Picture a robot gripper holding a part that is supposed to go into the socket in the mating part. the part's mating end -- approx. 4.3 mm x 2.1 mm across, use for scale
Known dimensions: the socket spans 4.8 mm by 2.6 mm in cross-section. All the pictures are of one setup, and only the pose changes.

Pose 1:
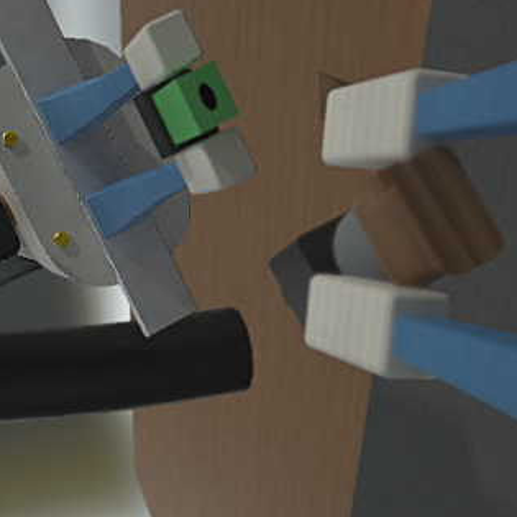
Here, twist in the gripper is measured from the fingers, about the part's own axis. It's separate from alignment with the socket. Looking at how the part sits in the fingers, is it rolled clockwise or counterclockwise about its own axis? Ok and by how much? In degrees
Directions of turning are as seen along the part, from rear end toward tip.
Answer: 30 degrees counterclockwise
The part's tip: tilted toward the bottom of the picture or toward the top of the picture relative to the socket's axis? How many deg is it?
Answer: 14 degrees down
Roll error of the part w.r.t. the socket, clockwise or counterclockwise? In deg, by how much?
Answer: 1 degree clockwise
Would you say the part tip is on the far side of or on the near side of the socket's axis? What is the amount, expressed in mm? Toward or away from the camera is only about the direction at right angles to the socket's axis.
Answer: 8.6 mm to the far side
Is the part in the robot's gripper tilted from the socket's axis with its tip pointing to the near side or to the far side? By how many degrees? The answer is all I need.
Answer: 5 degrees to the far side
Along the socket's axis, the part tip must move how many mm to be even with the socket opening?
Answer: 2.6 mm

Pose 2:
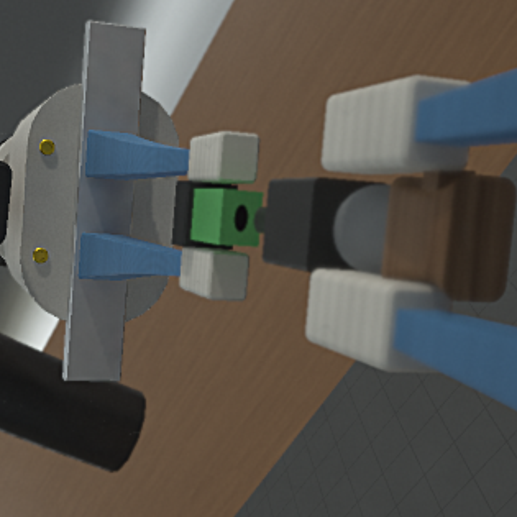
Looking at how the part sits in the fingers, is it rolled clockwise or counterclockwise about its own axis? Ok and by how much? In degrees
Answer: 0 degrees
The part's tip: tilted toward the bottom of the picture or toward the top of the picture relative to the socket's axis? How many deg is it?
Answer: 0 degrees
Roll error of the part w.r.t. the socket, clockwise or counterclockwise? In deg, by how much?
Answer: 0 degrees
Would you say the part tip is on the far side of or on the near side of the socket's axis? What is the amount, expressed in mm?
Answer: 0.0 mm
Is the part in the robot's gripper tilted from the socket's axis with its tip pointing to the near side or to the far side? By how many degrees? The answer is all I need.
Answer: 0 degrees
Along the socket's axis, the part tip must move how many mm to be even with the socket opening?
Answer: 8.3 mm

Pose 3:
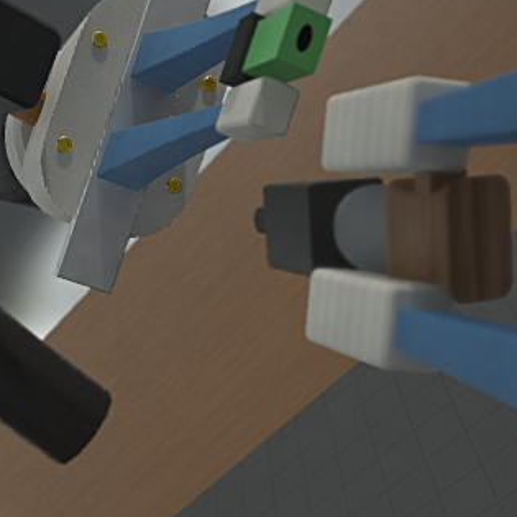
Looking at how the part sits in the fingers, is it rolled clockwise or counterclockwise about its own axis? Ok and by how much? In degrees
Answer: 9 degrees counterclockwise
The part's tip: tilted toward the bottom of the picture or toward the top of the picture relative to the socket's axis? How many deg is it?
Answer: 1 degree up
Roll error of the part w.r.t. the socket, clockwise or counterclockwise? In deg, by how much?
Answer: 24 degrees counterclockwise
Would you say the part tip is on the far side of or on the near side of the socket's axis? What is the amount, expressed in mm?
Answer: 14.3 mm to the near side
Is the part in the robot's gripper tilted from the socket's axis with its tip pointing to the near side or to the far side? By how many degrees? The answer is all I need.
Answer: 1 degree to the near side
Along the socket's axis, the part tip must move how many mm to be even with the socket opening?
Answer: 2.7 mm

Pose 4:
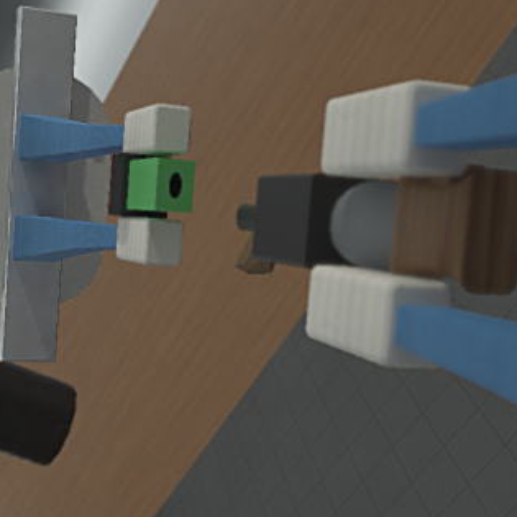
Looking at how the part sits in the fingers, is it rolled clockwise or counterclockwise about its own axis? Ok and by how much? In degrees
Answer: 0 degrees
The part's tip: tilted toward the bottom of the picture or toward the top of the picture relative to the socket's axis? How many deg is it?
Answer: 0 degrees
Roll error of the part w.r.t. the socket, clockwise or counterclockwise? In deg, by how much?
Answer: 0 degrees
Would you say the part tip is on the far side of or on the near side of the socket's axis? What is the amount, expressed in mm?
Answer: 4.0 mm to the far side
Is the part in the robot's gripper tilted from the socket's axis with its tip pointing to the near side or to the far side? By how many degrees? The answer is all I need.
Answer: 0 degrees
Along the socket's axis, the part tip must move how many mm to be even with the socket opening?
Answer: 19.3 mm

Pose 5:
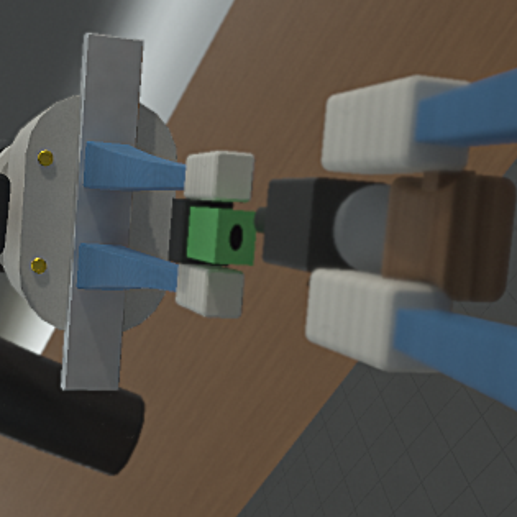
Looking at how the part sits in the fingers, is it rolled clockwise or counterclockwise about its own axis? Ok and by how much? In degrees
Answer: 0 degrees
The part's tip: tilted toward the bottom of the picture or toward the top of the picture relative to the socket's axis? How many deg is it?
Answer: 0 degrees
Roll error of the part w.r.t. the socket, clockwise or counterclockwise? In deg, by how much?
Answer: 0 degrees
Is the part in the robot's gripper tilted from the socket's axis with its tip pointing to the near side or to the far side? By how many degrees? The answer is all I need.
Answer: 0 degrees
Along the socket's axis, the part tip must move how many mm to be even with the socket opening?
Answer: 9.7 mm

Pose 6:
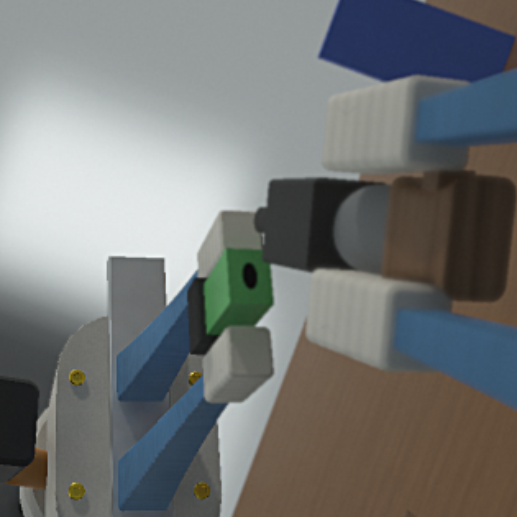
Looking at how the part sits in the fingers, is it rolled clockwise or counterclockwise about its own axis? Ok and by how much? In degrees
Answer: 0 degrees
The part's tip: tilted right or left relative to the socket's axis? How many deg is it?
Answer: 6 degrees left
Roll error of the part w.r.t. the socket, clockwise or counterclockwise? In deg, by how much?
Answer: 0 degrees
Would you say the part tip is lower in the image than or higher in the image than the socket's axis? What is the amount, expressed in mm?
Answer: 8.9 mm higher
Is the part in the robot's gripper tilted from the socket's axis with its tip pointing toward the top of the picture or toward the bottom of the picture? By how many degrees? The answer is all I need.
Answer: 27 degrees up
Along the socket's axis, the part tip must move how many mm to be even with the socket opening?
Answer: 2.6 mm

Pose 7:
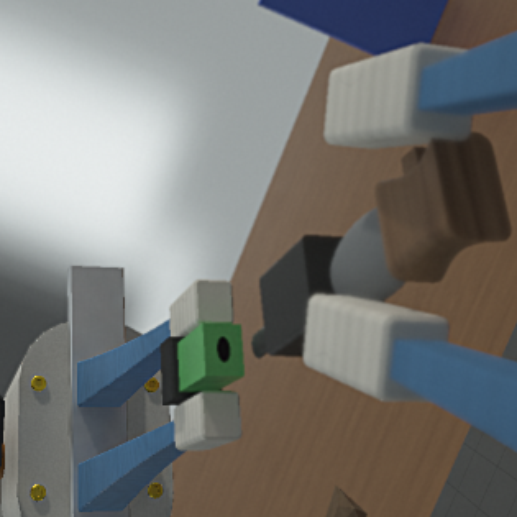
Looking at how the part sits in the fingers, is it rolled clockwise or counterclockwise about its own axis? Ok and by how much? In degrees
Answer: 0 degrees
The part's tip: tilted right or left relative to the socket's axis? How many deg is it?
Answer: 1 degree left
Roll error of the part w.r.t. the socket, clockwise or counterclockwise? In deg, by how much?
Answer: 0 degrees
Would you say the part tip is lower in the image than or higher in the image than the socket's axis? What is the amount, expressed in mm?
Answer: 2.8 mm lower
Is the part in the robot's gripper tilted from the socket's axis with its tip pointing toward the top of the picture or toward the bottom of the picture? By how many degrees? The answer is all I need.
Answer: 4 degrees down
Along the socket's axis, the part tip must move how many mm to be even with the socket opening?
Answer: 14.6 mm

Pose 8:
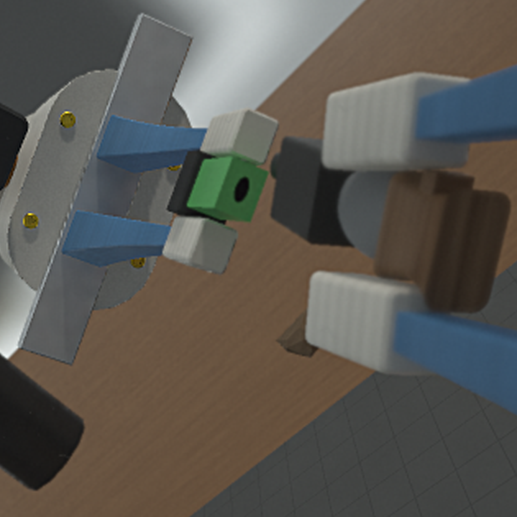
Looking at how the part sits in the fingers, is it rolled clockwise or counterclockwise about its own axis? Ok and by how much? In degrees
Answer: 0 degrees
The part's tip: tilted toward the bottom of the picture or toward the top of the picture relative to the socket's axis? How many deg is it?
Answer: 10 degrees up
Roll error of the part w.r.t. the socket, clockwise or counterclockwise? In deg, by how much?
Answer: 17 degrees counterclockwise
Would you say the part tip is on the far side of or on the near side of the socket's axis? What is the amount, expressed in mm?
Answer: 1.6 mm to the far side
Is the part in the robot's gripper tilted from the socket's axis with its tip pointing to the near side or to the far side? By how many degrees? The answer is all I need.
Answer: 4 degrees to the far side
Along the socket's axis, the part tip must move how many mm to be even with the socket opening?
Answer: 11.6 mm
